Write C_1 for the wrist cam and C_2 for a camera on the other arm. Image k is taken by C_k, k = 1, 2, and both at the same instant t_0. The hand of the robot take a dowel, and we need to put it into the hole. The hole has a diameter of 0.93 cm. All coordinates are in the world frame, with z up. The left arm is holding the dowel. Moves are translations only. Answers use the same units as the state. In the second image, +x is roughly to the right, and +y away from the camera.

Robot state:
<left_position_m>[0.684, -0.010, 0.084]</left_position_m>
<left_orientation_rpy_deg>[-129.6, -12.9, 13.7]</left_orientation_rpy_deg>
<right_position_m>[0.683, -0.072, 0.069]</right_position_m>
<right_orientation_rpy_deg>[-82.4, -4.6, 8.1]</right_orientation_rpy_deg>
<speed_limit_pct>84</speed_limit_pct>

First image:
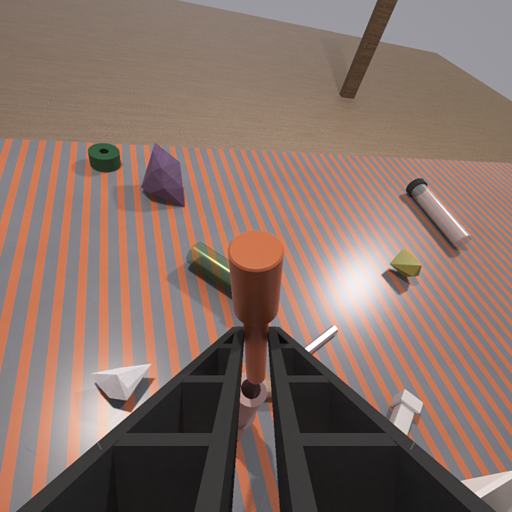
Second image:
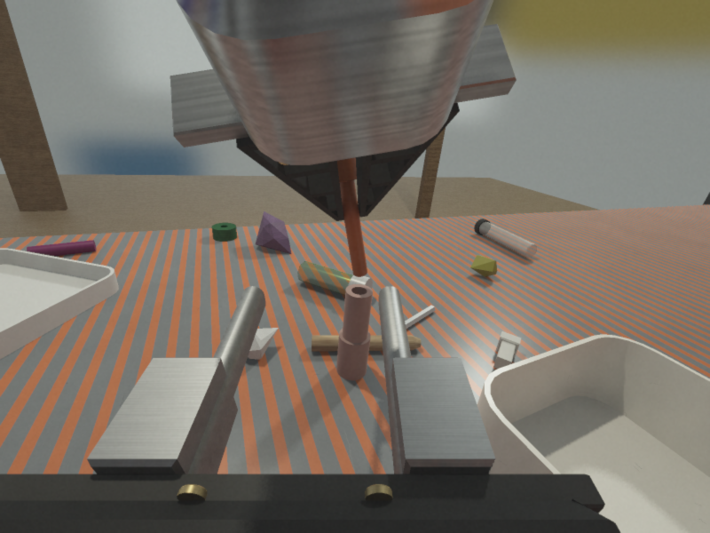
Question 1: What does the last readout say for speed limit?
84%
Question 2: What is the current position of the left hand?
[0.684, -0.010, 0.084]
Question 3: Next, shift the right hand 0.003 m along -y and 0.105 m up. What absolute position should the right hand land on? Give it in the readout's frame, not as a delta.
[0.683, -0.075, 0.174]
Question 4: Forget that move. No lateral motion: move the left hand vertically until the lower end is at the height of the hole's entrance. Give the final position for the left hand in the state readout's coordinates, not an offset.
[0.684, -0.010, 0.074]
